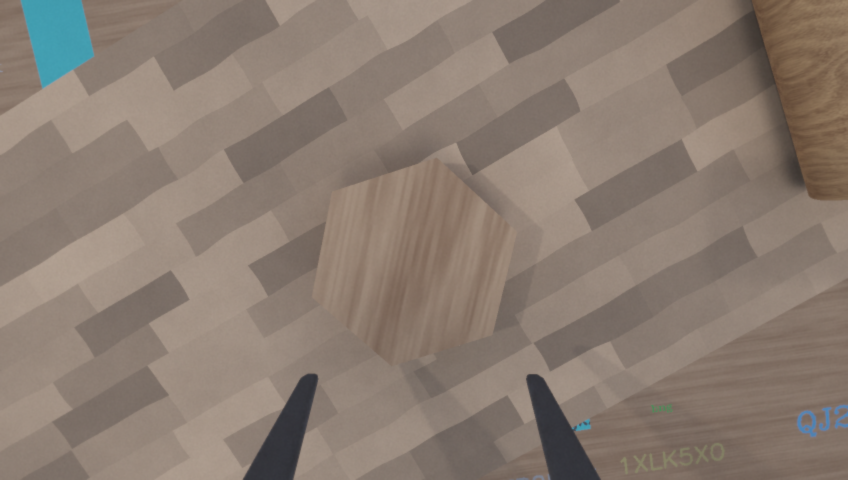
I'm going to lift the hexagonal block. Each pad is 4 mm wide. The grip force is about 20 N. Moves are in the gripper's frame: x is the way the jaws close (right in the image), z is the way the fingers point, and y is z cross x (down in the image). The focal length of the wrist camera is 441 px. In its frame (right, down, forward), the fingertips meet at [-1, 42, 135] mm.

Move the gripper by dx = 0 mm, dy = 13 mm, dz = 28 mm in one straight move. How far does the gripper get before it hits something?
All the way

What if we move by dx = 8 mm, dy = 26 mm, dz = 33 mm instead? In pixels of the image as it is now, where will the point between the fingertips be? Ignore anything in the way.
[443, 357]

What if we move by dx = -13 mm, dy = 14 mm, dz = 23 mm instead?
[388, 353]

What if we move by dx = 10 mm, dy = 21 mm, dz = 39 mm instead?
[446, 338]

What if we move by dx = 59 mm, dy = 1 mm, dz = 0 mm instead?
[612, 379]
